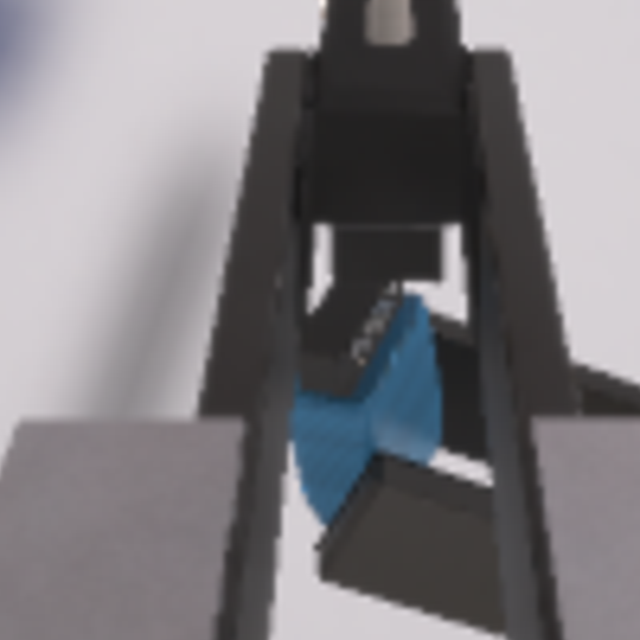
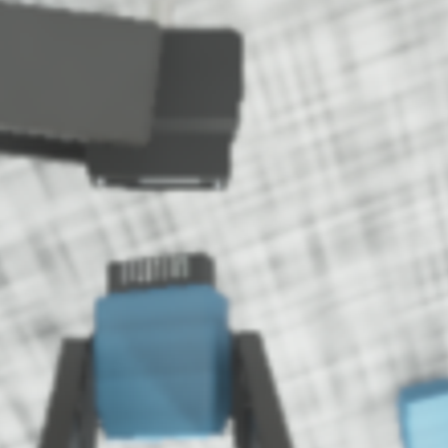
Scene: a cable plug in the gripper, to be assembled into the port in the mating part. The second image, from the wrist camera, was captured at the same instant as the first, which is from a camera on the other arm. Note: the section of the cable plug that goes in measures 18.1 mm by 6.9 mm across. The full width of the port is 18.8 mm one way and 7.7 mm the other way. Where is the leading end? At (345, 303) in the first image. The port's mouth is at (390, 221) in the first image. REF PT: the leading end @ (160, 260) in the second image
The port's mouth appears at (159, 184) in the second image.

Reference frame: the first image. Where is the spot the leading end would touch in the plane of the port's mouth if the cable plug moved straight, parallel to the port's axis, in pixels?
(343, 220)
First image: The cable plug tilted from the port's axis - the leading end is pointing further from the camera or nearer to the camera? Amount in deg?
2 deg nearer
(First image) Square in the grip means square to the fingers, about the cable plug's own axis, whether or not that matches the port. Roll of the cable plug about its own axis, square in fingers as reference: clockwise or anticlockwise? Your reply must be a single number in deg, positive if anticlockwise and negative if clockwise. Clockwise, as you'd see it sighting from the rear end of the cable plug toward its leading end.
21
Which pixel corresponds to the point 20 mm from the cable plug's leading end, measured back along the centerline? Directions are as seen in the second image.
(163, 377)
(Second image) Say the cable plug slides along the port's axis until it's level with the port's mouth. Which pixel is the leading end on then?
(160, 190)
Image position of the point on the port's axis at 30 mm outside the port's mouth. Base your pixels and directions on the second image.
(157, 367)
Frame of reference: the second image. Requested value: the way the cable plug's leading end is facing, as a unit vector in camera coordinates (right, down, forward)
[-0.03, -0.99, 0.14]
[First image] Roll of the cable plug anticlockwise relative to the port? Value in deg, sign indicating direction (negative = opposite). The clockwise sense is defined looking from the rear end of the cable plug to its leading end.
21
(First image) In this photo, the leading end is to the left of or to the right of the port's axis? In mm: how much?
5 mm left
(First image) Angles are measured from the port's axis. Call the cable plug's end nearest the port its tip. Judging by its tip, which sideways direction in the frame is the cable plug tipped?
Left
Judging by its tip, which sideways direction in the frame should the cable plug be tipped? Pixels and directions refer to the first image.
Right
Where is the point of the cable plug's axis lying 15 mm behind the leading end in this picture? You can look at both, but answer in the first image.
(364, 396)
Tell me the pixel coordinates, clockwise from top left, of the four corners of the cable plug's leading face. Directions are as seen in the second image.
(103, 262), (204, 249), (217, 259), (119, 270)
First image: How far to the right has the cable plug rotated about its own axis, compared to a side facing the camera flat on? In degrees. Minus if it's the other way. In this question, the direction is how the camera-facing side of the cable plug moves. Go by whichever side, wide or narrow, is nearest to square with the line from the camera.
-31
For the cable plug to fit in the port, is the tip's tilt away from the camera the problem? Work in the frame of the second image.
Yes
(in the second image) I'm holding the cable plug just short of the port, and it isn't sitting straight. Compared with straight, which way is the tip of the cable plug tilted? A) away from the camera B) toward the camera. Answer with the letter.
A
